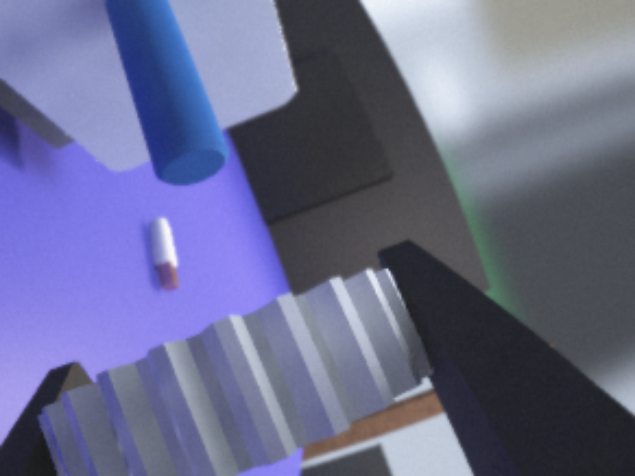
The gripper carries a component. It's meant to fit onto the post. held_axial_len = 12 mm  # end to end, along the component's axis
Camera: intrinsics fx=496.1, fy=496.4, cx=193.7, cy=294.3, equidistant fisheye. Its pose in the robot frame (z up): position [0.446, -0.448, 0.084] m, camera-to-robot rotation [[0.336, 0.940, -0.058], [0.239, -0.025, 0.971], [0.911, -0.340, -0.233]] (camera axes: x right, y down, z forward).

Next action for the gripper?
Swing the component's rear end 5 deg left, pivoting on its leading end. Shift the component 5 mm right and 16 mm away from the camera. Then slide it straight on.
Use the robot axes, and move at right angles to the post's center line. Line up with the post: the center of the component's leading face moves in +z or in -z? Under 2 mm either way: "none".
none
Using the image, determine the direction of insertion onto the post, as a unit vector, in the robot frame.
[-0.98, 0.21, 0.00]
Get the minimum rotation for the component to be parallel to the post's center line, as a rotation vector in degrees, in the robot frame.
[1, 5, -2]
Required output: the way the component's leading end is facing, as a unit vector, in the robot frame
[-0.98, 0.17, -0.09]
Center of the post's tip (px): (194, 168)
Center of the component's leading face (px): (218, 355)
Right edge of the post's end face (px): (225, 158)
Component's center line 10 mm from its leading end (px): (250, 432)
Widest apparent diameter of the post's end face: 65 px
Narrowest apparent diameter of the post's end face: 32 px
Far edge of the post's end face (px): (197, 182)
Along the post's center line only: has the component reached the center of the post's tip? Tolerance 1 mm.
No
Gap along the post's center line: 34 mm
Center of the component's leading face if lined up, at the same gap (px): (256, 358)
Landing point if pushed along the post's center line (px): (149, 127)
